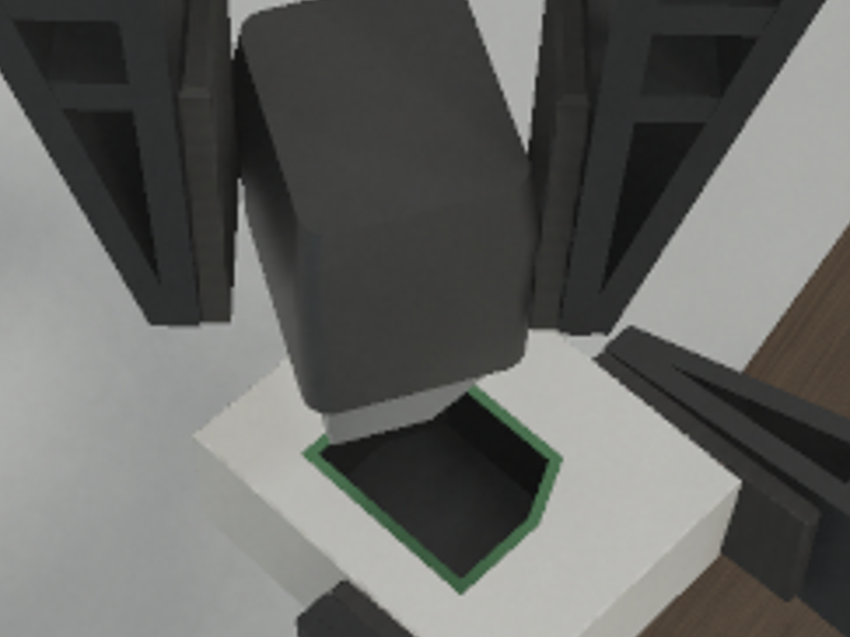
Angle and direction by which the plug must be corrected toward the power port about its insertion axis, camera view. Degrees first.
28.9° counterclockwise

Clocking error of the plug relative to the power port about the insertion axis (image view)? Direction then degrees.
CW 28.9 deg

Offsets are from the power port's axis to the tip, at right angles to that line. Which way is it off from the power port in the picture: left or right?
Left

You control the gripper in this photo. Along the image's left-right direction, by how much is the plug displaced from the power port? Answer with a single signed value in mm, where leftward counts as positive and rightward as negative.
+6.1 mm

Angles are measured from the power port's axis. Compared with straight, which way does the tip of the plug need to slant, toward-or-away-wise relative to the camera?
Toward the camera
